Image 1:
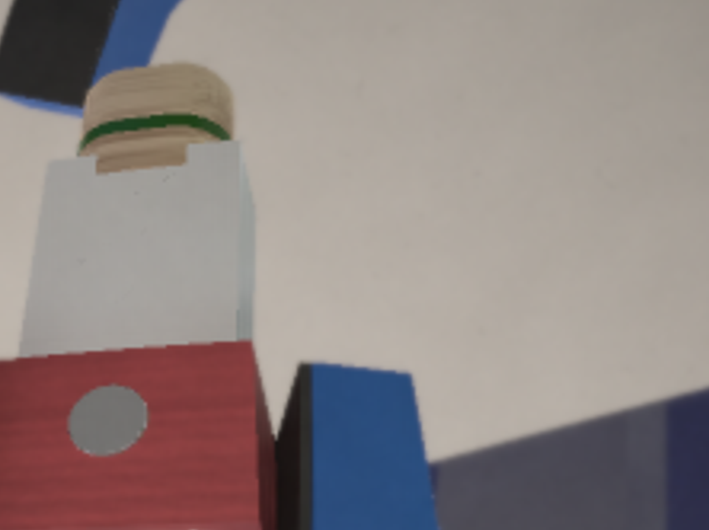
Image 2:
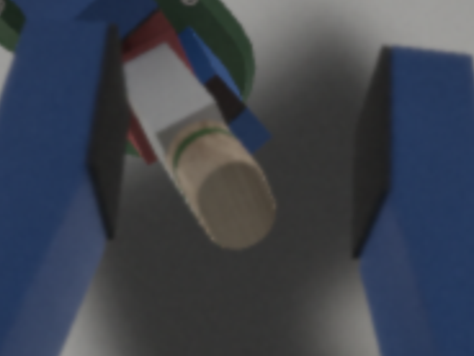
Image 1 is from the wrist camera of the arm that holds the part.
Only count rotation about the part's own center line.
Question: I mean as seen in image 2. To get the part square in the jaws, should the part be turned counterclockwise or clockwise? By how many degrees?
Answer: 15° counterclockwise
